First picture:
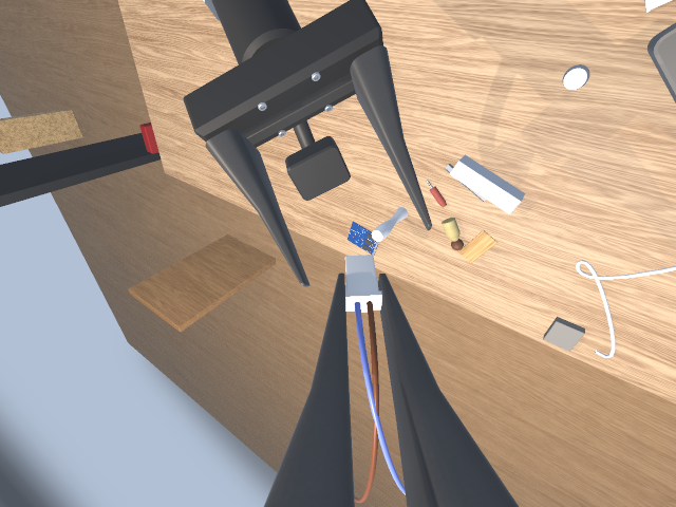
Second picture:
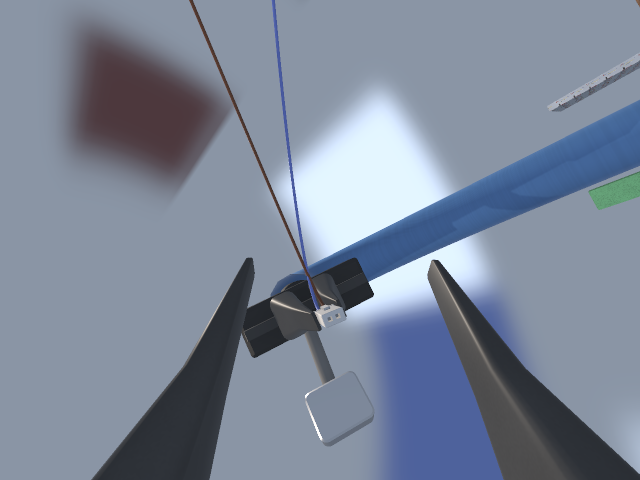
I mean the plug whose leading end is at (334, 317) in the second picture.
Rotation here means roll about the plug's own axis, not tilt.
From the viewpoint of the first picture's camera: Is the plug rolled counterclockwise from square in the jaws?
yes

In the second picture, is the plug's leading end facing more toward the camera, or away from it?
toward
